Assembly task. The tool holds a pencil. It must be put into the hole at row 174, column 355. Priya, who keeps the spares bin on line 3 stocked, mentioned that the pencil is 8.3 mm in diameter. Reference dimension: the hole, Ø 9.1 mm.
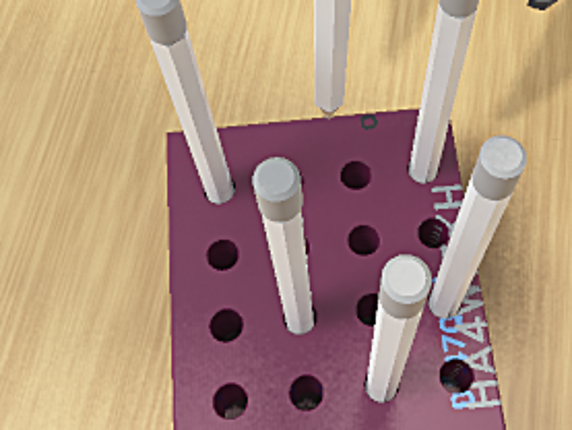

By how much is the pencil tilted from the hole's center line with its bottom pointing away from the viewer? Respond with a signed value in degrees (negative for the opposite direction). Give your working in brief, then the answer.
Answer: If it were straight, the pencil would be seen about 26° from end-on
It's seen about 24° from end-on
Its top leans 26 - 24 = 2° toward the viewer, so its bottom points away from the viewer
So: 2
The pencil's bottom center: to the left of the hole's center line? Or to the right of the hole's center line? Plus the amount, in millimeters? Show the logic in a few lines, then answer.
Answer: Bottom at (328, 117), hole at (355, 174)
Gap along the axis ≈ 29.6 mm
Pushed straight in, it lands at (329, 161)
Its miss has a component of 26.4 px to the left
Scale that way ≈ 3.38 px/mm
Offset = 26.4 / 3.38 = 7.8 mm
So: 7.8 mm left
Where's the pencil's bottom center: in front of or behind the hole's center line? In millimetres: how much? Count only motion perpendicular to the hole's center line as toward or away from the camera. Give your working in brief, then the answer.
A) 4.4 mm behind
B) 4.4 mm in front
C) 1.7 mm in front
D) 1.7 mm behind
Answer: Bottom at (328, 117), hole at (355, 174)
Gap along the axis ≈ 29.6 mm
Pushed straight in, it lands at (329, 161)
Its miss has a component of 13.6 px away from the viewer
Scale that way ≈ 3.12 px/mm
Offset = 13.6 / 3.12 = 4.4 mm
So: A
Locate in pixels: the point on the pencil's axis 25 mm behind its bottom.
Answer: (329, 75)
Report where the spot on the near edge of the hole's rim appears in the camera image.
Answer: (355, 189)
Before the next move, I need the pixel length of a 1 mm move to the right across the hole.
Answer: 3.4
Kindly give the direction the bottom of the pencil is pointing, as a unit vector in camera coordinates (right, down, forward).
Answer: [-0.03, 0.40, 0.91]
